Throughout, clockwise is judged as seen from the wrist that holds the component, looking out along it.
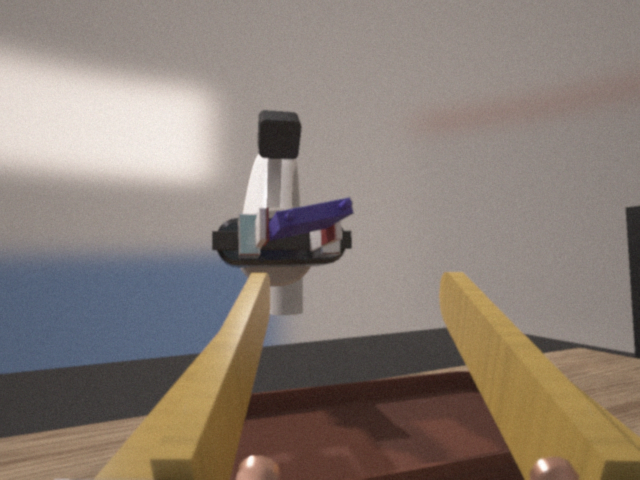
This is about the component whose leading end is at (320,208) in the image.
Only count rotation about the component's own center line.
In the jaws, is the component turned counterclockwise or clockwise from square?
Clockwise

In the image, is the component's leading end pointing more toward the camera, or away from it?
Toward
